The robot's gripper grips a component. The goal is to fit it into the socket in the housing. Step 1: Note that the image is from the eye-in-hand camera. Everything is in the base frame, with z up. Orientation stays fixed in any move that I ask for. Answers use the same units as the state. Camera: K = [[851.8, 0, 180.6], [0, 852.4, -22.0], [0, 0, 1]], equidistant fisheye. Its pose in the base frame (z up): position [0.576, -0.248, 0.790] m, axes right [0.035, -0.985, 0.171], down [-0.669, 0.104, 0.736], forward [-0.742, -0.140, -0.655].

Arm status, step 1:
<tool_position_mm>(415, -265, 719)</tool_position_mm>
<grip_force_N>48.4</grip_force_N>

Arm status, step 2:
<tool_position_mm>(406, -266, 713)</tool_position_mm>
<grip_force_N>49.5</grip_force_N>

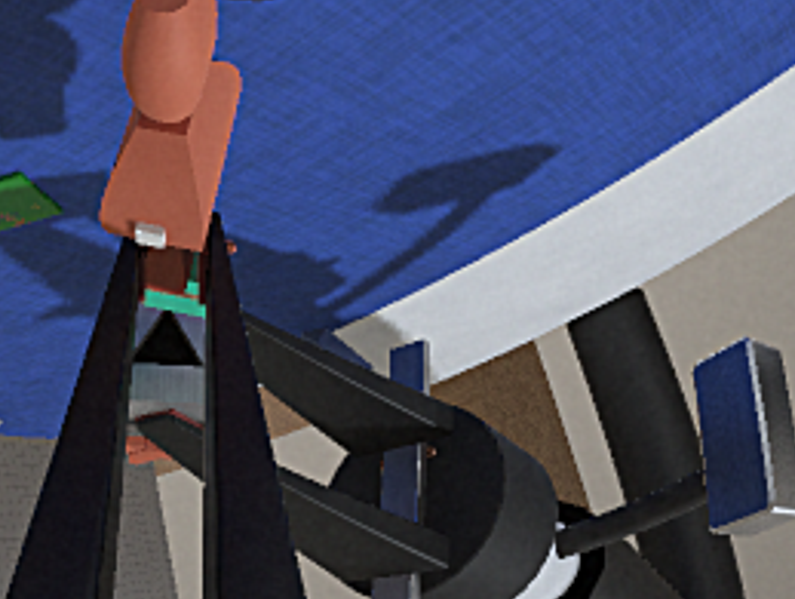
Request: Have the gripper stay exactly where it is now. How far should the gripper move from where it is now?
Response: (0, 0, 0)
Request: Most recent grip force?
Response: 49.5 N
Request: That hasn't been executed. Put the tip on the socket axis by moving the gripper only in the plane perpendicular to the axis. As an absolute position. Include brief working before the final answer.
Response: Now at (406, -266, 713)
Move by (0, 4, 3)
x: 406 + 0 = 406
y: -266 + 4 = -262
z: 713 + 3 = 716
Answer: (406, -262, 716)
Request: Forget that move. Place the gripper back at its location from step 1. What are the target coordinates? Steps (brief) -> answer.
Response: Now at (406, -266, 713)
Move by (9, 1, 6)
x: 406 + 9 = 415
y: -266 + 1 = -265
z: 713 + 6 = 719
Answer: (415, -265, 719)
